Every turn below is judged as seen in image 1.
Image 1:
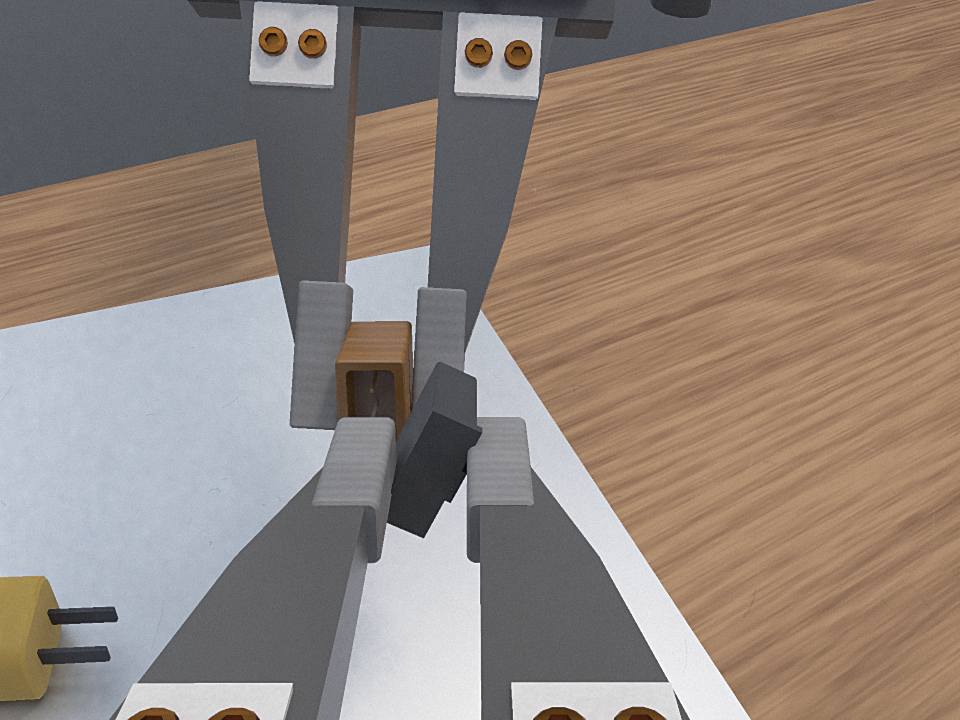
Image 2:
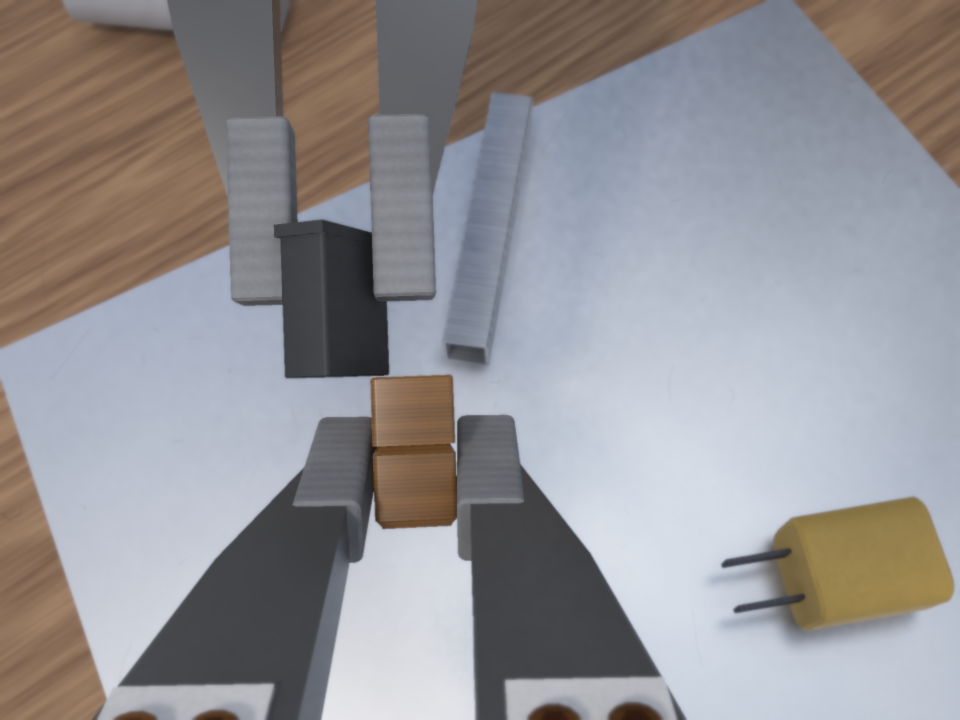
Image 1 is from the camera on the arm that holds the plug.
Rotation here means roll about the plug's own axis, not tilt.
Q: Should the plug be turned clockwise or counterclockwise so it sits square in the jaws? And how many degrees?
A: counterclockwise, 27 deg
